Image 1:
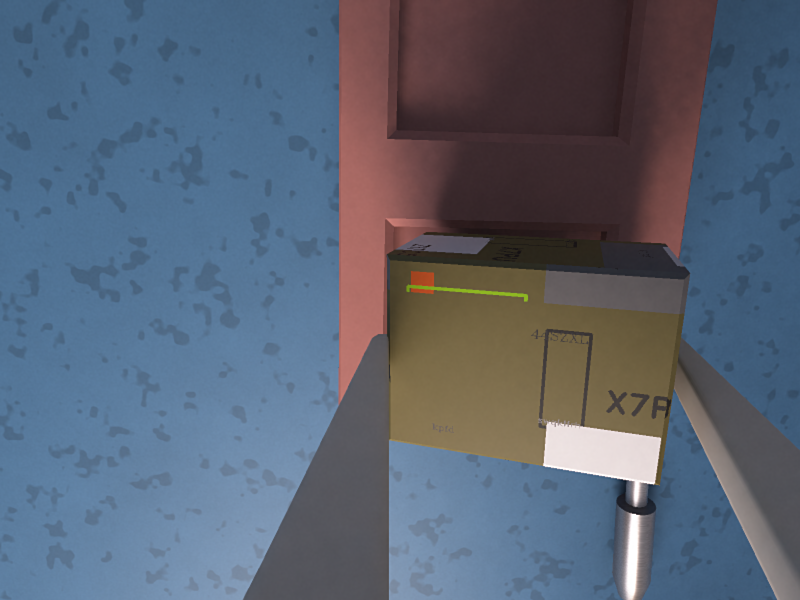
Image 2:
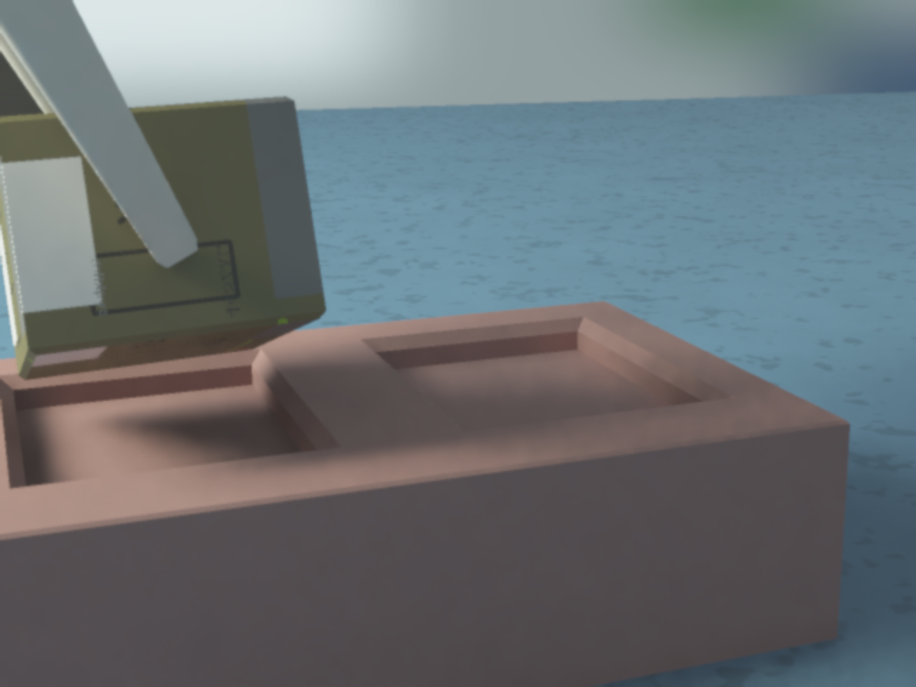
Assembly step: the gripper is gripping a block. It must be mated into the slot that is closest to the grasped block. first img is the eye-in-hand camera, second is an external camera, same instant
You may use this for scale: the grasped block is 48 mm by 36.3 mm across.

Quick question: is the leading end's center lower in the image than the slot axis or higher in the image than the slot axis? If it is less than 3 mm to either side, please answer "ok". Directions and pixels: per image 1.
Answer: ok

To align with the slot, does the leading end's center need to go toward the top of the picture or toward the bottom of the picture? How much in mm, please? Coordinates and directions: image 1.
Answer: 0.5 mm down

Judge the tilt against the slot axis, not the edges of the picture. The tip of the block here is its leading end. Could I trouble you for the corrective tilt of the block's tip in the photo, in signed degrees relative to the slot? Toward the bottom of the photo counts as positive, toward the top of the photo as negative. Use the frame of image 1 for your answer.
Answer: +2°

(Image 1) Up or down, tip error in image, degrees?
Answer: Up 2°

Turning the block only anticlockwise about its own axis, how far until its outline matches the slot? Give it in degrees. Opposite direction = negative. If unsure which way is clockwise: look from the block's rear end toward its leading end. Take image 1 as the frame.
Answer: -1

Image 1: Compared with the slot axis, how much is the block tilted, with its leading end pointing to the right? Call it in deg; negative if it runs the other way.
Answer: 19
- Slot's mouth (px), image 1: (496, 310)
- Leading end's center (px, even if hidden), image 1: (533, 319)
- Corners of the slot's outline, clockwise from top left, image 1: (393, 227), (610, 232), (592, 386), (390, 383)
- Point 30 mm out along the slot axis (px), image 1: (528, 353)
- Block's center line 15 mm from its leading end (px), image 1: (527, 342)
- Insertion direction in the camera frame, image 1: [-0.02, -0.24, 0.97]
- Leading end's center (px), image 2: (160, 352)
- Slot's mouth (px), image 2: (154, 408)
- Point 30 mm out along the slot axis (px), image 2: (139, 201)
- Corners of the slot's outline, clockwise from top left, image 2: (11, 377), (251, 353), (323, 444), (26, 481)
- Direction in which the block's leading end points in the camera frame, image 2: [0.15, 0.99, -0.04]
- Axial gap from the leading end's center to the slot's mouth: 9.8 mm
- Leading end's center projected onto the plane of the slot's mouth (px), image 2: (165, 419)
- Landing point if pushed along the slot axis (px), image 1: (522, 307)
